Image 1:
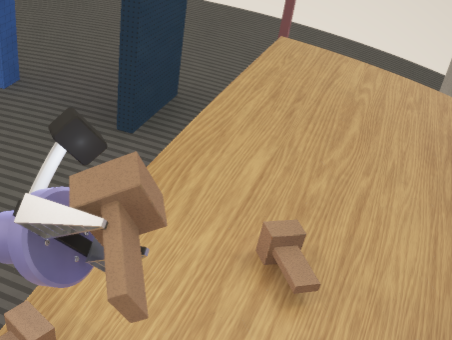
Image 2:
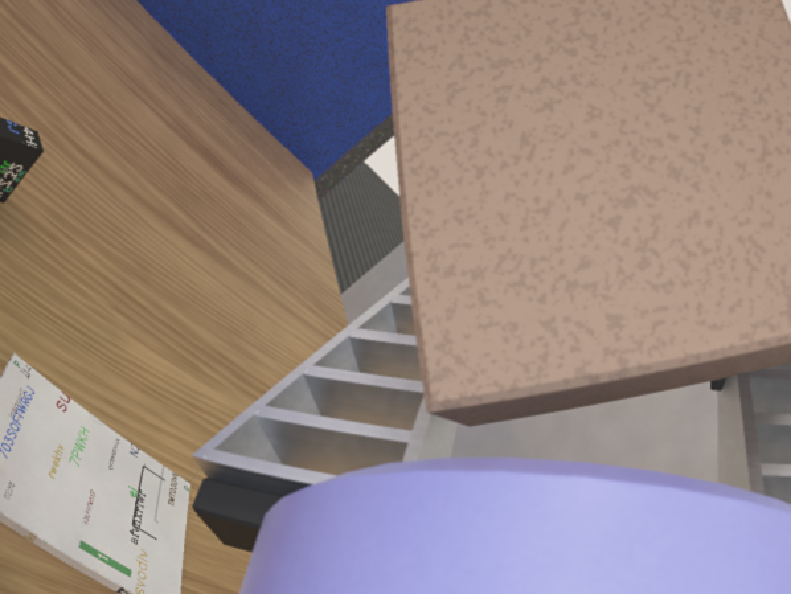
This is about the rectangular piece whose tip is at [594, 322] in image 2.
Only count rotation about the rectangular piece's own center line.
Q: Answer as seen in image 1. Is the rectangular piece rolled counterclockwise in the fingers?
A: No

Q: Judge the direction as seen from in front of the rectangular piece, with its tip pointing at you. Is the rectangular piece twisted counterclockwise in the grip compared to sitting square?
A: No

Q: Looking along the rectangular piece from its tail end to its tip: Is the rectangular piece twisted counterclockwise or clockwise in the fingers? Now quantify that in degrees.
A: Counterclockwise, 16°

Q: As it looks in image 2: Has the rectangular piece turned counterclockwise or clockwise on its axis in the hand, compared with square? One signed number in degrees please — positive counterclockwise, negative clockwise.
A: 16
